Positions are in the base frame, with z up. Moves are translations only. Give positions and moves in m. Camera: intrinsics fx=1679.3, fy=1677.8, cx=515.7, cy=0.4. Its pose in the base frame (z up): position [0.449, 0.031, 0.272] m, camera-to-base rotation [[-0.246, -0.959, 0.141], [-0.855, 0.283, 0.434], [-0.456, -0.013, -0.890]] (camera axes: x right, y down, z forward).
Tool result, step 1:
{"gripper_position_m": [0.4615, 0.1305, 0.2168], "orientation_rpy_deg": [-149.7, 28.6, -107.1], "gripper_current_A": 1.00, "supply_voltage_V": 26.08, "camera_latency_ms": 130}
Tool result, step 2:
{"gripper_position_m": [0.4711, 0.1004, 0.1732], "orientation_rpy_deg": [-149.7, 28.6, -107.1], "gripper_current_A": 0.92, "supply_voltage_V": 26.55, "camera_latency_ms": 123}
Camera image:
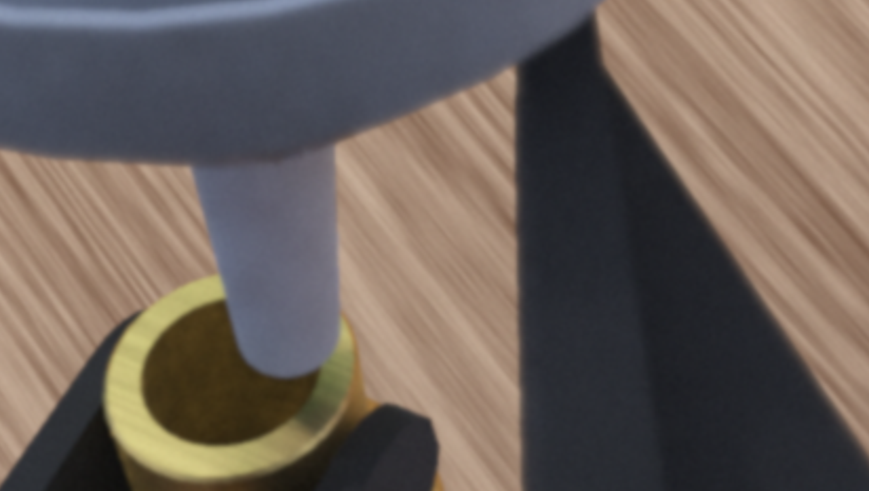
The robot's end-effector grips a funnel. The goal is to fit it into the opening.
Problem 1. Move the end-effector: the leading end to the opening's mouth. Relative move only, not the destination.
[-0.0022, 0.0083, -0.0012]
